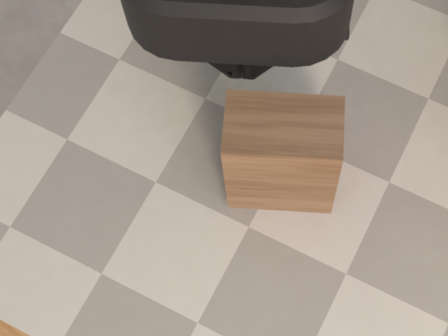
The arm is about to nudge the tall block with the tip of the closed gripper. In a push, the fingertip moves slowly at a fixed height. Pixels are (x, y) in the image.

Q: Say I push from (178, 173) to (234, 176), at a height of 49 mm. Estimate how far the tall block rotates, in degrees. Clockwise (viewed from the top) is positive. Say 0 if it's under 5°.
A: -21
